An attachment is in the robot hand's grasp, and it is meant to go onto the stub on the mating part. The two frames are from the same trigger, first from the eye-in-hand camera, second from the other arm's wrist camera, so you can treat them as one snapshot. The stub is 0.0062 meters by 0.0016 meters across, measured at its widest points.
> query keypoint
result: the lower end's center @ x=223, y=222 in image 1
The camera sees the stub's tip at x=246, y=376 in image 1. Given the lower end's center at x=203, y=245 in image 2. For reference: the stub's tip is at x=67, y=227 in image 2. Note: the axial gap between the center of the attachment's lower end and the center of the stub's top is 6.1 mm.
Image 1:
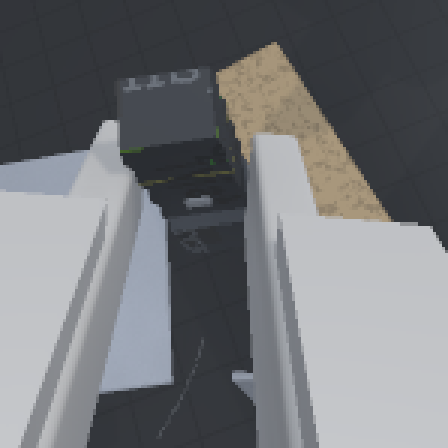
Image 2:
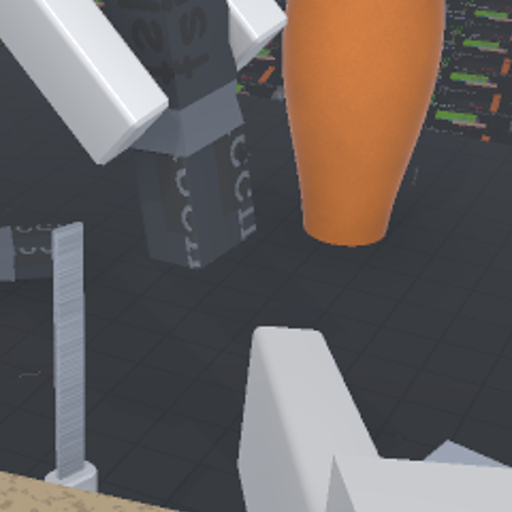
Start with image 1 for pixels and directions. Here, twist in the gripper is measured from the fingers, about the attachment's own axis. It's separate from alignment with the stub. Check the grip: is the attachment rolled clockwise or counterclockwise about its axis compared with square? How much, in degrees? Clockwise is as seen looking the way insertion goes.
counterclockwise, 10 deg
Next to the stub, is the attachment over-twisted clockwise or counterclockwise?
counterclockwise
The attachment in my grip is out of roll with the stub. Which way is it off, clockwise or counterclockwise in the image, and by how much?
Counterclockwise, by 10°.
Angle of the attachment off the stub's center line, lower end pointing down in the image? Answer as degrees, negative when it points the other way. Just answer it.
-8
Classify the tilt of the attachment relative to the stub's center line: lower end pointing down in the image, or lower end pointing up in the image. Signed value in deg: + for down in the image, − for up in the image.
-8
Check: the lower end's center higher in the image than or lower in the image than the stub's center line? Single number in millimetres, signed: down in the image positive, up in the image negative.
-29.1
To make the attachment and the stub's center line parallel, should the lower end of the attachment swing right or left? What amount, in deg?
right, 6 deg
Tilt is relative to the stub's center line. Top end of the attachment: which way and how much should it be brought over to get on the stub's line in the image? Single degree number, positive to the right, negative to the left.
-6°
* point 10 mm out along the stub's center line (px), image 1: x=235, y=363
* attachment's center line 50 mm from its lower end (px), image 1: x=178, y=134
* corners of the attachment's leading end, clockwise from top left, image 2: x=147, y=259, x=206, y=220, x=258, y=231, x=200, y=271
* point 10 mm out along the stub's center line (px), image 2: x=67, y=175
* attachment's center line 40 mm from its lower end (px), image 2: x=168, y=5
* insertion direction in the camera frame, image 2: [-0.03, 0.88, 0.48]
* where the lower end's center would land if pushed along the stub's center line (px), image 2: x=202, y=278
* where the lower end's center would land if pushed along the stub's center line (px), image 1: x=230, y=234
